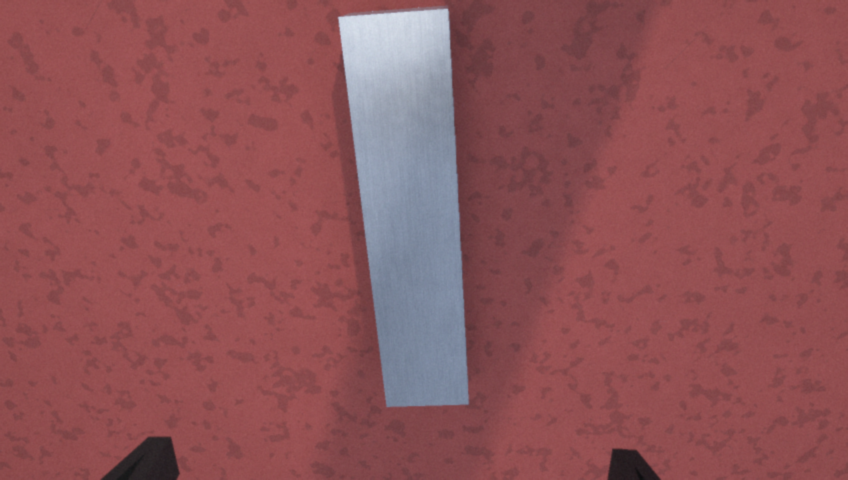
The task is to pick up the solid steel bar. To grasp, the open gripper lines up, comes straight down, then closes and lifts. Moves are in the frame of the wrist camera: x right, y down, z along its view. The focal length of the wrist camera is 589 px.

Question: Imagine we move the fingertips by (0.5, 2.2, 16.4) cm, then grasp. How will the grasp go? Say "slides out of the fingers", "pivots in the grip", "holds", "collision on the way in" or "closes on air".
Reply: pivots in the grip
